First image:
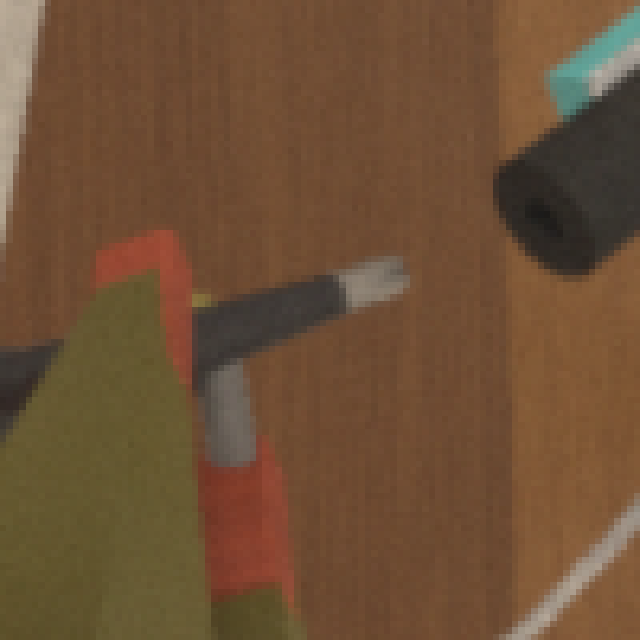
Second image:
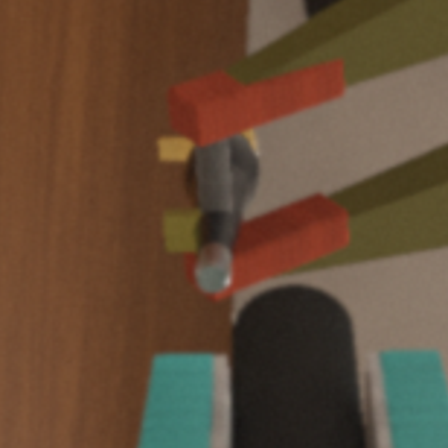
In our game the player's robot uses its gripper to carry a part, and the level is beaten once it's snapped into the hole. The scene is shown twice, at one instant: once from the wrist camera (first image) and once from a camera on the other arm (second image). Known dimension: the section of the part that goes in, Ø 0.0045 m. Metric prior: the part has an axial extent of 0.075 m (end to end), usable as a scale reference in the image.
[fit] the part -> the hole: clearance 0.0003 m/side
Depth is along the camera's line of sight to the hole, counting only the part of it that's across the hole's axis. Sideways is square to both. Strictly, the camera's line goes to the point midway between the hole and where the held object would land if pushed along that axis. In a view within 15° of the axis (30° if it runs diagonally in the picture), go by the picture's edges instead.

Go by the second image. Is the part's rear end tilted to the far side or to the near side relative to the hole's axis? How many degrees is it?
14° to the far side

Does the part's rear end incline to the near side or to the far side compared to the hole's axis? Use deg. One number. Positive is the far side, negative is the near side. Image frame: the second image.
+14

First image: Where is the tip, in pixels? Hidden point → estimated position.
(397, 271)

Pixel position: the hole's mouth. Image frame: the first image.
(543, 220)

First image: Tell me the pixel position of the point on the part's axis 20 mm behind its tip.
(230, 331)

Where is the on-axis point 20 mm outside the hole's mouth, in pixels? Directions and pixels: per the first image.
(396, 327)

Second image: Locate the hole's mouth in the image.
(292, 335)

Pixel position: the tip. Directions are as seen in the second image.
(212, 279)

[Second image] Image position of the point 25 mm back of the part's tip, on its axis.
(217, 221)

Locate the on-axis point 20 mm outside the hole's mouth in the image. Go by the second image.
(288, 245)

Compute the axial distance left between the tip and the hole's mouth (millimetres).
12.2

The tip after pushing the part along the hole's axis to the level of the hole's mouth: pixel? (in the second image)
(210, 336)

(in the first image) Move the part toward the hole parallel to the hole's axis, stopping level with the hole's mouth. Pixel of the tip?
(483, 211)
